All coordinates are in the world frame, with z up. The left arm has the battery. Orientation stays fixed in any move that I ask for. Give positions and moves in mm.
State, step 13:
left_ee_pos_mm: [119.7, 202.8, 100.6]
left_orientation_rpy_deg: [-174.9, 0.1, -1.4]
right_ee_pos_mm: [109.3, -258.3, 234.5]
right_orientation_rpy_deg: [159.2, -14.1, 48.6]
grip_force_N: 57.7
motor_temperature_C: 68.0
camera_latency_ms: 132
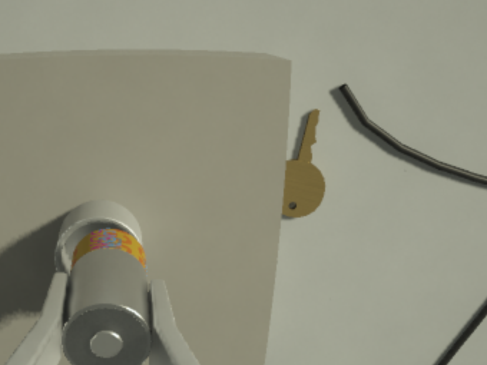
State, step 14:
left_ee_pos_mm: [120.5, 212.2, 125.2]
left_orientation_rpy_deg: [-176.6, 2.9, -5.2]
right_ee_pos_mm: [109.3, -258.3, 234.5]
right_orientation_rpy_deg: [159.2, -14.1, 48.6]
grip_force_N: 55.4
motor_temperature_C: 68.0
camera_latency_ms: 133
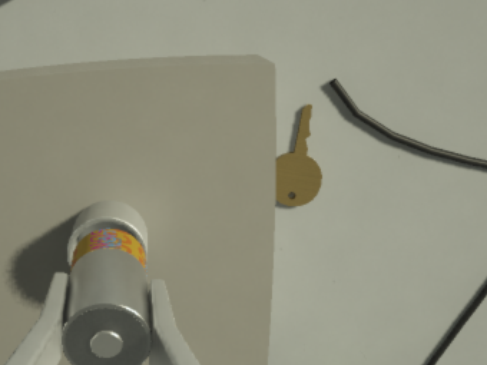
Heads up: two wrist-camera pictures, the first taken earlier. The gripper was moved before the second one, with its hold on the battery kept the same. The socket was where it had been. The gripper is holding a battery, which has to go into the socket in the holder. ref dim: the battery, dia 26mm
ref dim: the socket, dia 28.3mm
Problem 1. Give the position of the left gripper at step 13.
[119.7, 202.8, 100.6]
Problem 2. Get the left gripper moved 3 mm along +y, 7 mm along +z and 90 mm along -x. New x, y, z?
[30.5, 215.2, 132.2]
